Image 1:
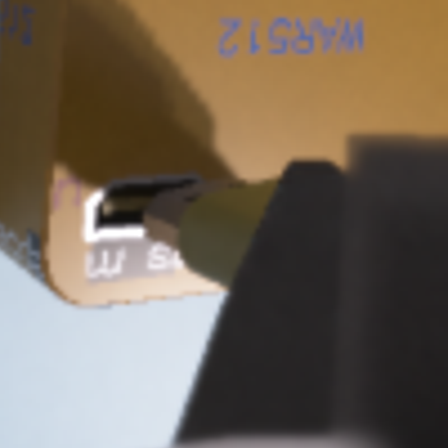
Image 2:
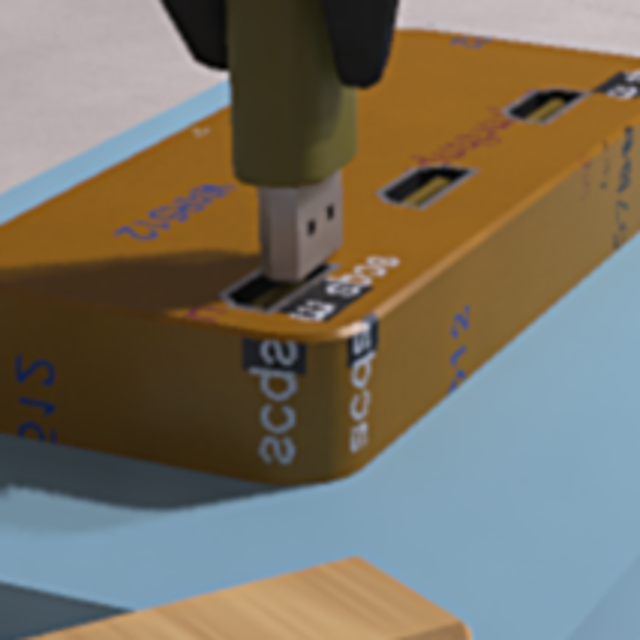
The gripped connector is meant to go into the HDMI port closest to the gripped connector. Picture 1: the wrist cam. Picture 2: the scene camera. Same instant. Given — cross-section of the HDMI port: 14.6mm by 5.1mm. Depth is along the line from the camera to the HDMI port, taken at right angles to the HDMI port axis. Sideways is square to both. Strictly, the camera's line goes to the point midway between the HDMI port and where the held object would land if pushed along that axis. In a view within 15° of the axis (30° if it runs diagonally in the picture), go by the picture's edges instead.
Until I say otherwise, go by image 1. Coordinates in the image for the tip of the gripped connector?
(195, 202)
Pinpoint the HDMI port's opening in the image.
(152, 204)
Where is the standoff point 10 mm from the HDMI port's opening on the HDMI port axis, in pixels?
(200, 234)
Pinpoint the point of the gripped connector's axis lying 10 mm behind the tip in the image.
(249, 225)
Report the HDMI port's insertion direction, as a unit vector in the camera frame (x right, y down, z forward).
[-0.50, -0.30, 0.81]
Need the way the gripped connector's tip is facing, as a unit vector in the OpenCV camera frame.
[-0.54, -0.23, 0.81]
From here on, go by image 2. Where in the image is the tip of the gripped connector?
(299, 263)
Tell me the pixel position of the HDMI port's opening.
(275, 284)
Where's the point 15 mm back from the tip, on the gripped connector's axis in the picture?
(294, 103)
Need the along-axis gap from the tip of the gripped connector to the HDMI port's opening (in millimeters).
0.5
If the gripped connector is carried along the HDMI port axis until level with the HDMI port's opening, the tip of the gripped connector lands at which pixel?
(298, 268)
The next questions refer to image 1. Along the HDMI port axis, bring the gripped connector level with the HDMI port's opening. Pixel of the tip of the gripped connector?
(193, 201)
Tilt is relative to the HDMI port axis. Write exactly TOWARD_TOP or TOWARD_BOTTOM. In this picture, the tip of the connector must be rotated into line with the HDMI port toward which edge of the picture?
TOWARD_TOP
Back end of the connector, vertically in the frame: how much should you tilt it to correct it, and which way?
5°, down
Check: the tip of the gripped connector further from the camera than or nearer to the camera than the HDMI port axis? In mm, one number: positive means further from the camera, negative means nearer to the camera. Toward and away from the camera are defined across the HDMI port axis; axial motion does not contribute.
4.5
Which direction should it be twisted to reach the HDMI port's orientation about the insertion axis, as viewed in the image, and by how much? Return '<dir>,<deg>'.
clockwise,7
